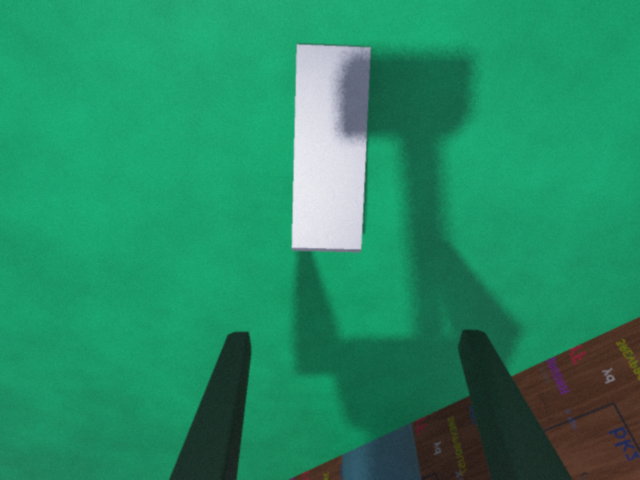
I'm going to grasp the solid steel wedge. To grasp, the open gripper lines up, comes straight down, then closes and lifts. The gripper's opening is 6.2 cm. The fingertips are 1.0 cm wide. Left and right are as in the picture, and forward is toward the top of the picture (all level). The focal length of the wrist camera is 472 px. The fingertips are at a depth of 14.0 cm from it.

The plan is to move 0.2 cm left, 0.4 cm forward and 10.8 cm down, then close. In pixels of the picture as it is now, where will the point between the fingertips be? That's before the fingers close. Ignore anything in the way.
(337, 151)

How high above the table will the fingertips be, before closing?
2.0 cm

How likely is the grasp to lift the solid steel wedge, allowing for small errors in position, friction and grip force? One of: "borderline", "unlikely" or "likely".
likely

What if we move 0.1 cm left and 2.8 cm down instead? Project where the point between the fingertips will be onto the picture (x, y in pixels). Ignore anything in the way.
(345, 274)

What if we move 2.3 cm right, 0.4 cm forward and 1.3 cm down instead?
(428, 299)
